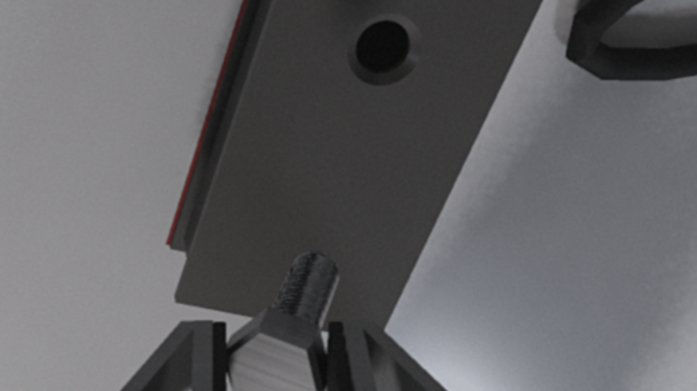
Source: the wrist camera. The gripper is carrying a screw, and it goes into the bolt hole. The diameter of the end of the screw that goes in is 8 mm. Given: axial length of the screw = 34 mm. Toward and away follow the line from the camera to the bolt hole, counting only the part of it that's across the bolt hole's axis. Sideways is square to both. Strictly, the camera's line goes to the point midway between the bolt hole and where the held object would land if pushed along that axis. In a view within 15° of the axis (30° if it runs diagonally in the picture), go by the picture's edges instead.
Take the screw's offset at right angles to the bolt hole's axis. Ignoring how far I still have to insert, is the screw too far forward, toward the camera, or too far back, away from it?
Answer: It's too far back.
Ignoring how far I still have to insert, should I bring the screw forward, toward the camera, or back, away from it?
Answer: I should bring it forward.
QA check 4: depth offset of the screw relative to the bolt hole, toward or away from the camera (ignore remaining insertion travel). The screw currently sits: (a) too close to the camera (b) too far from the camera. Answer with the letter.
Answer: b
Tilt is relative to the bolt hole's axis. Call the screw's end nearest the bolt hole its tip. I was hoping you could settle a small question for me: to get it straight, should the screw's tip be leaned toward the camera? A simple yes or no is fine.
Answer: Yes
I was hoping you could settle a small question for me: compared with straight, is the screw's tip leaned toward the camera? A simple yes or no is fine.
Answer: No
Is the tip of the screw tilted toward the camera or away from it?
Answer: away
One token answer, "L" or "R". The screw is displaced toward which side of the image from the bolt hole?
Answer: L
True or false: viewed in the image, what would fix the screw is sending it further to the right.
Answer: True
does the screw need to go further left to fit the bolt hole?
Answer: no
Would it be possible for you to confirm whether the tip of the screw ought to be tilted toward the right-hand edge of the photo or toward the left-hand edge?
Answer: It ought to be tilted toward the left-hand edge.
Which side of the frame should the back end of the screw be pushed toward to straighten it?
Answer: Right
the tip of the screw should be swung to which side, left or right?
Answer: left
